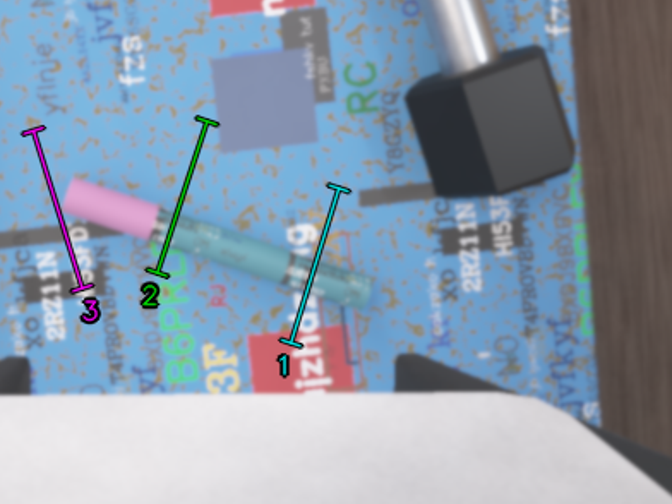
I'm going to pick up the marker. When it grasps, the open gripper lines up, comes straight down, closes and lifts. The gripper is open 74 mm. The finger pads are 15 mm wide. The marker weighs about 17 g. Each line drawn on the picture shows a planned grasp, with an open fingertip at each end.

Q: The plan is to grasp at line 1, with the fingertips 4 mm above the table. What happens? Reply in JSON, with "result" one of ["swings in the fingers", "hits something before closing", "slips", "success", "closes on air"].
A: {"result": "success"}
